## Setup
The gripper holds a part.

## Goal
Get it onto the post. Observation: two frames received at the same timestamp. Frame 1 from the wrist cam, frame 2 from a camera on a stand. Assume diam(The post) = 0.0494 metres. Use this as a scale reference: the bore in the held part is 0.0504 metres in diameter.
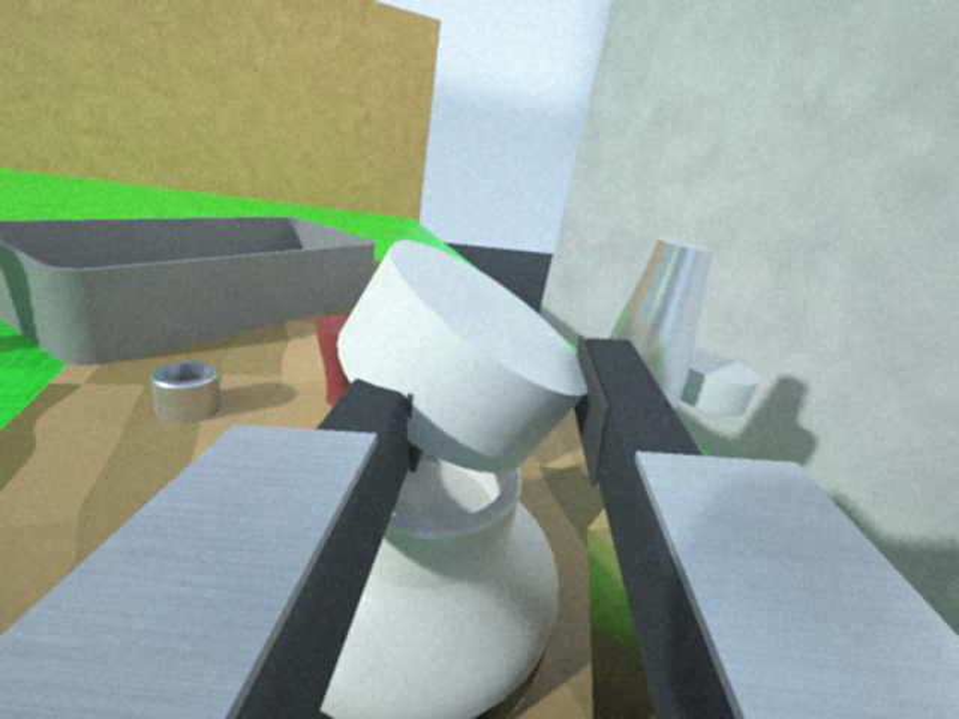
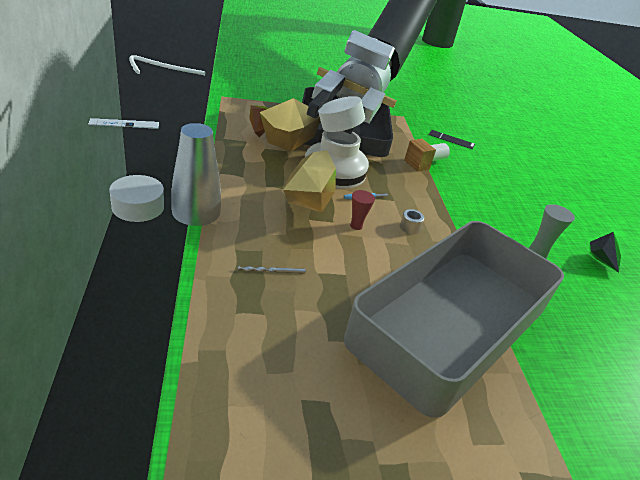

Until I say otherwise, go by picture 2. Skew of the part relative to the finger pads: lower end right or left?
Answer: Right

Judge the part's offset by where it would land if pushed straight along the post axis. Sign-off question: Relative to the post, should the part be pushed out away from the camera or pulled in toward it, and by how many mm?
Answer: Out away from the camera, 3.3 mm

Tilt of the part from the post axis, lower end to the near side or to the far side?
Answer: Near side

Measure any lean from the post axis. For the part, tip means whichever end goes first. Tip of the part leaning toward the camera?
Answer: Yes
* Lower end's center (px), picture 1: (441, 386)
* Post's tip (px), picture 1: (428, 461)
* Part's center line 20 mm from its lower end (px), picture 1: (487, 324)
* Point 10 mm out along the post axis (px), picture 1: (433, 429)
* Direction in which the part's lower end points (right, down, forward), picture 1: [-0.56, 0.74, 0.36]
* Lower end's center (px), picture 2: (343, 123)
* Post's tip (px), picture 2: (341, 136)
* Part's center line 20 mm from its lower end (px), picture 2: (340, 107)
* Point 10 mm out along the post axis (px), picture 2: (343, 129)
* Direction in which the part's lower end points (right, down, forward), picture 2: [0.26, 0.83, 0.50]
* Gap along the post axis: 20.3 mm
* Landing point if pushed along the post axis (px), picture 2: (341, 137)
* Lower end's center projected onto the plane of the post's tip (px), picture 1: (431, 453)
